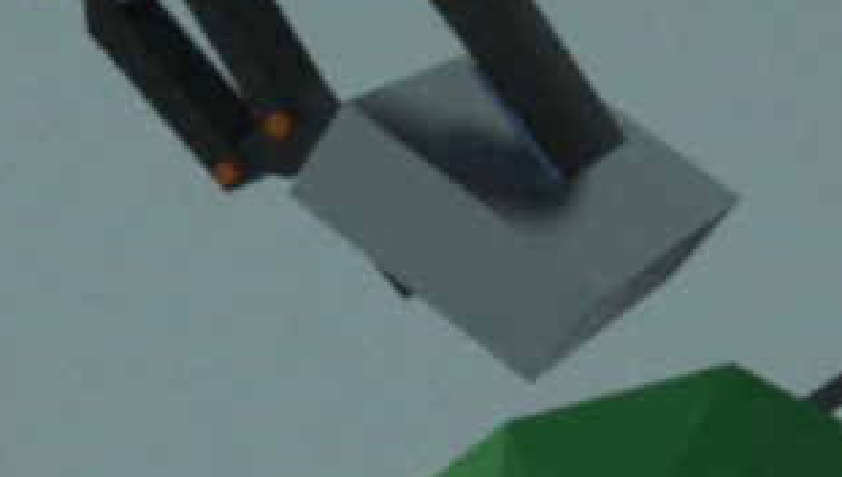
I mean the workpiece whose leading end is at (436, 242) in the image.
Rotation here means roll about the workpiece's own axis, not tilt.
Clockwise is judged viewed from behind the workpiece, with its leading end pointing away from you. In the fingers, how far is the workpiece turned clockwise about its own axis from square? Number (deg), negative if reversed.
+16.1
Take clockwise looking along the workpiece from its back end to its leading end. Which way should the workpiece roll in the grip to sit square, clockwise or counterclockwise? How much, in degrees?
16.1 deg counterclockwise
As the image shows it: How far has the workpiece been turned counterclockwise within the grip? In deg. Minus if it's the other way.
+16.1
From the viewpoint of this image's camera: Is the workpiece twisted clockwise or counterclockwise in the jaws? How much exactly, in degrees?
16.1 deg counterclockwise
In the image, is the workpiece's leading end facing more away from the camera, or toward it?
toward
